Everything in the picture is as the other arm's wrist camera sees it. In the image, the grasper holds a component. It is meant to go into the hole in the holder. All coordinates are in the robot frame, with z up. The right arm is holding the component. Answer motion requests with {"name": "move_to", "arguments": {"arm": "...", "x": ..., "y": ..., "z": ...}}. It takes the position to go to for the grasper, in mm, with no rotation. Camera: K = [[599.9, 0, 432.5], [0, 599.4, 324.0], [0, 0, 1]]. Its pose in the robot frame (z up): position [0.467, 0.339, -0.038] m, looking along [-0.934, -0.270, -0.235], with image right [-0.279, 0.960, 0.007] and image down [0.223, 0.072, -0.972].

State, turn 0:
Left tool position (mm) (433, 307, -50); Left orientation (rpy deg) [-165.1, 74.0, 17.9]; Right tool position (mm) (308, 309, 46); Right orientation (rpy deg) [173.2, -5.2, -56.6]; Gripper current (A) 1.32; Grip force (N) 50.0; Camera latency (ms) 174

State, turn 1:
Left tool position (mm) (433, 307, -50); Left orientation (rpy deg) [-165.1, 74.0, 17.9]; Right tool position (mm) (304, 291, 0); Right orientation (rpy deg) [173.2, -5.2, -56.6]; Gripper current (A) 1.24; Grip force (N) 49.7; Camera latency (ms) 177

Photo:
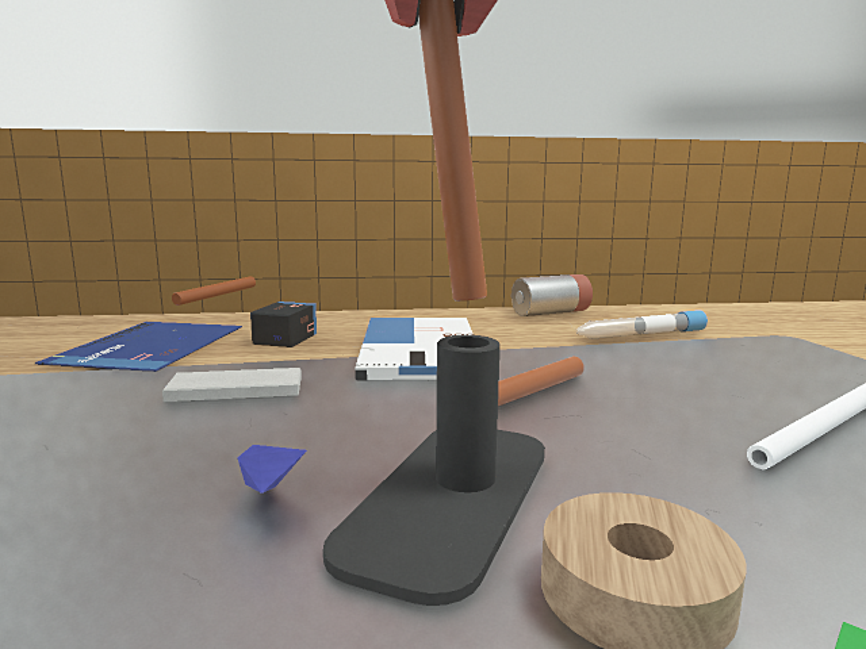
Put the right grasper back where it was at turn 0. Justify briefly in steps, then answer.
Now at (304, 291, 0)
Move by (4, 18, 46)
x: 304 + 4 = 308
y: 291 + 18 = 309
z: 0 + 46 = 46
So: {"name": "move_to", "arguments": {"arm": "right", "x": 308, "y": 309, "z": 46}}
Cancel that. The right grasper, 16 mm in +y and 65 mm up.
{"name": "move_to", "arguments": {"arm": "right", "x": 304, "y": 307, "z": 65}}
